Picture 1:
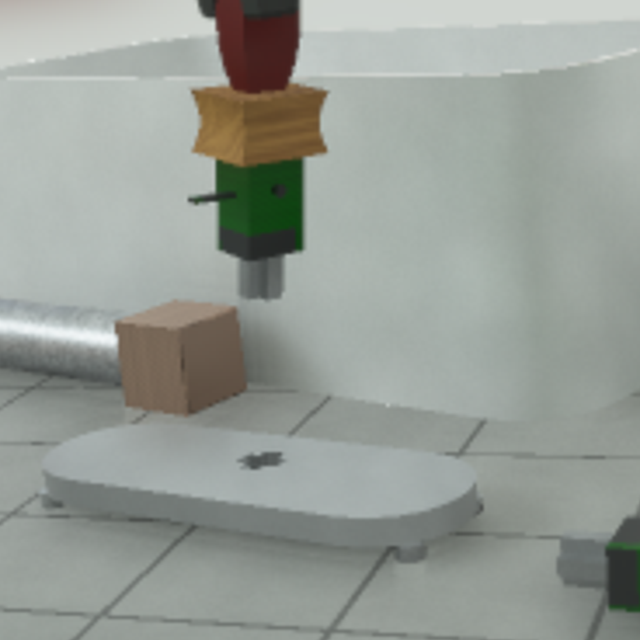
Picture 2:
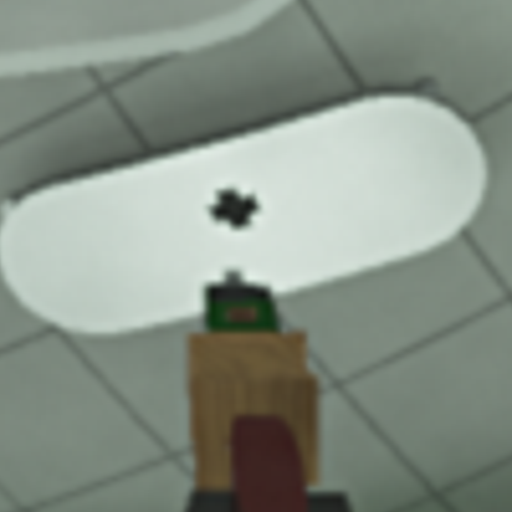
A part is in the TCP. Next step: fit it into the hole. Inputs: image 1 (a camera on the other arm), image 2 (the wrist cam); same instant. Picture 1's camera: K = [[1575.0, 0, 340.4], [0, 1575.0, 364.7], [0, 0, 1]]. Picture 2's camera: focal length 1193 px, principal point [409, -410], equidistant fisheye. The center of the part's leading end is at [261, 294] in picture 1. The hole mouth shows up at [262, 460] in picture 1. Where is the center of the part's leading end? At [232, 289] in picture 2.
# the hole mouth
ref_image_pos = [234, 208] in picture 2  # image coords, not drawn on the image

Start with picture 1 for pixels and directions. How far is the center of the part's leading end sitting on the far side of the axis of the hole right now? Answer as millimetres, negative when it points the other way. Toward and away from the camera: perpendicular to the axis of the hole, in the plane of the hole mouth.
1.4
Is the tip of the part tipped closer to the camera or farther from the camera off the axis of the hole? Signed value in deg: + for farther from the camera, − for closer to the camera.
4
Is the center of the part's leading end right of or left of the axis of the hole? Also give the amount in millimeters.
right, 3.1 mm
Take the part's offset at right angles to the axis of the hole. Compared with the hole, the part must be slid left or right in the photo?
Left
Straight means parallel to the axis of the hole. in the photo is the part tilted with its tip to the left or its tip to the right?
left
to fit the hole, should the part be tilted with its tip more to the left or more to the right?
right
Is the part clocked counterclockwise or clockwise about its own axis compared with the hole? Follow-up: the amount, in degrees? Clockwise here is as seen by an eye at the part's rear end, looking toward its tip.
Hard to tell from this view: probably between 29 degrees clockwise and 1 degree clockwise. A closer look or another angle would help.
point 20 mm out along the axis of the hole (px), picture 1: [250, 354]
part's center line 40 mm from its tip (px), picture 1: [259, 66]
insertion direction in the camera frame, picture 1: [0.09, 0.96, 0.28]
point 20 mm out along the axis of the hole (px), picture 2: [230, 271]
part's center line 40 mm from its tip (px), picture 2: [259, 456]
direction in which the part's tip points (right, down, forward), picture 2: [-0.21, 0.03, 0.98]
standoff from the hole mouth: 30.3 mm
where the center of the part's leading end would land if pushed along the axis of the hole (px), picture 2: [237, 192]
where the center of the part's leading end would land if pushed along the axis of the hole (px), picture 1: [279, 455]
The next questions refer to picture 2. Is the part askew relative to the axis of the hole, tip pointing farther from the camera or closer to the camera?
farther
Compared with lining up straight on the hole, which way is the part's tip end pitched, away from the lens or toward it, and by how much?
Away from the lens, 3°
